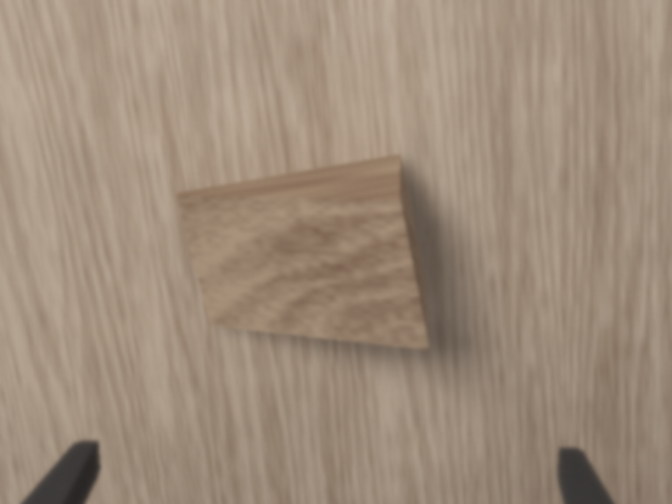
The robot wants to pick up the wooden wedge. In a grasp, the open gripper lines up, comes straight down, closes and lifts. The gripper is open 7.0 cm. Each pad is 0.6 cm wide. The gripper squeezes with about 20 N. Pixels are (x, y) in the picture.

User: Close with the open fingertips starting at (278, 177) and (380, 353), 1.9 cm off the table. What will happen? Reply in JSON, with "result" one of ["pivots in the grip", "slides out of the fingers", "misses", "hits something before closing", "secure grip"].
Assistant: {"result": "secure grip"}
